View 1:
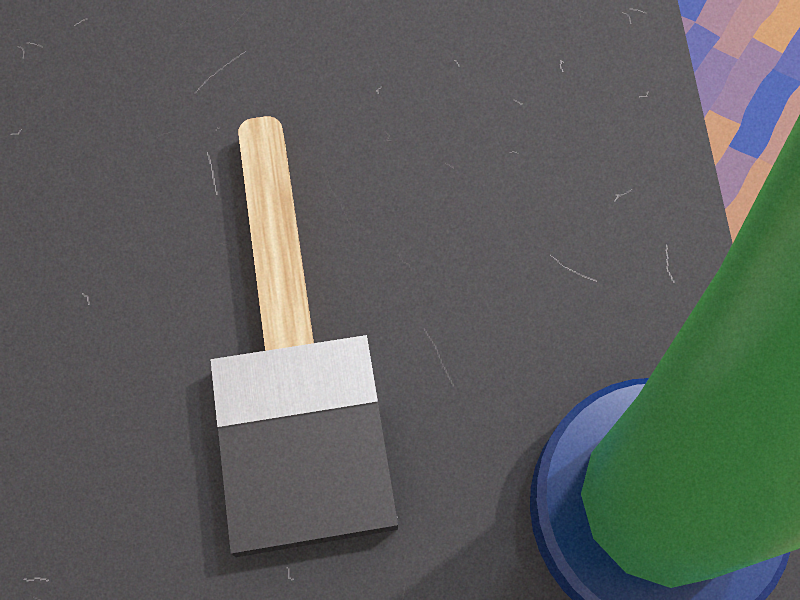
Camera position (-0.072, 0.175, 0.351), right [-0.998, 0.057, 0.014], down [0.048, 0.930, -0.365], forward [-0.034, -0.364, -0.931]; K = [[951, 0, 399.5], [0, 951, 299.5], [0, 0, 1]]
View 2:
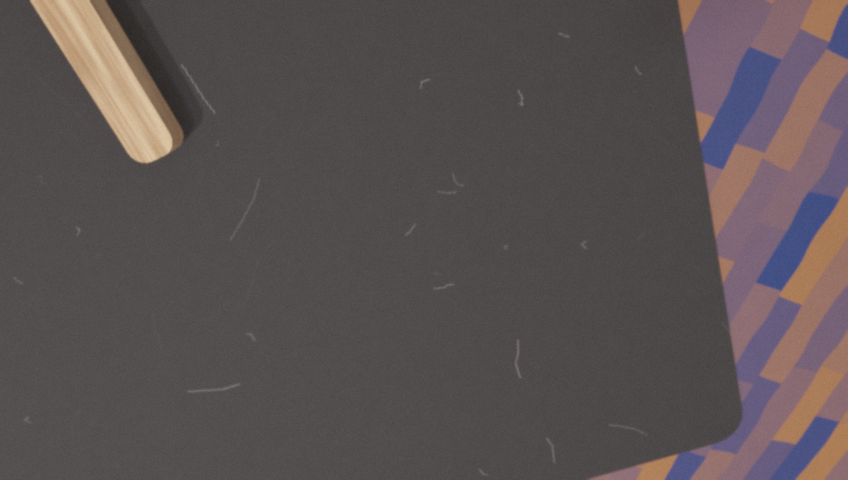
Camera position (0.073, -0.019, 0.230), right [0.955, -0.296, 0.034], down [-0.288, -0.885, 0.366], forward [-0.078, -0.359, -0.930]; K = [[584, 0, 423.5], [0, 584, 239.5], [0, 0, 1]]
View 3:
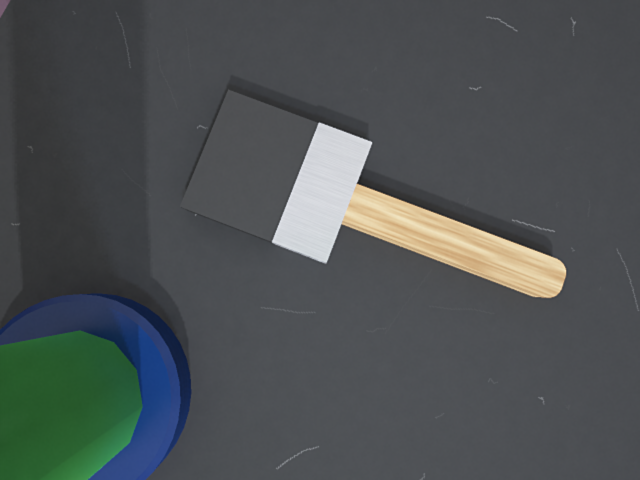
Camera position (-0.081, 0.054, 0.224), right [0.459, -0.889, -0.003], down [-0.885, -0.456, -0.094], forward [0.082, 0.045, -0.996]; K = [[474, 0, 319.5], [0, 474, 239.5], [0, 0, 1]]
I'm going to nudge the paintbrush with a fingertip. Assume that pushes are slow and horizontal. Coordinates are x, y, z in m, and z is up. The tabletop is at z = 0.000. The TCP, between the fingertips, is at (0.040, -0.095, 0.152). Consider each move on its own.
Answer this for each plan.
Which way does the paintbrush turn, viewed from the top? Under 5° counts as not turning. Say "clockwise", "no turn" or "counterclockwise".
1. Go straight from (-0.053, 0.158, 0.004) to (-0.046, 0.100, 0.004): no turn
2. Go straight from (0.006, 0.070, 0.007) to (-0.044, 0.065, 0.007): no turn
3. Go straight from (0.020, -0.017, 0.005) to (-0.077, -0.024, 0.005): clockwise
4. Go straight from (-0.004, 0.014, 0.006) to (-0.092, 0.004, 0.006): clockwise
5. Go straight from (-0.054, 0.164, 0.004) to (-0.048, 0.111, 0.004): no turn
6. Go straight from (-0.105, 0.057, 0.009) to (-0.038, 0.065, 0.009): no turn
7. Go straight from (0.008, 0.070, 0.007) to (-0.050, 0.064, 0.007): no turn
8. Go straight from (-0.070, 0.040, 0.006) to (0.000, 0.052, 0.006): counterclockwise
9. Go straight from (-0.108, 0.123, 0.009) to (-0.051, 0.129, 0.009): clockwise
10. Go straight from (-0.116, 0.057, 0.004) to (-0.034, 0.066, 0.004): no turn
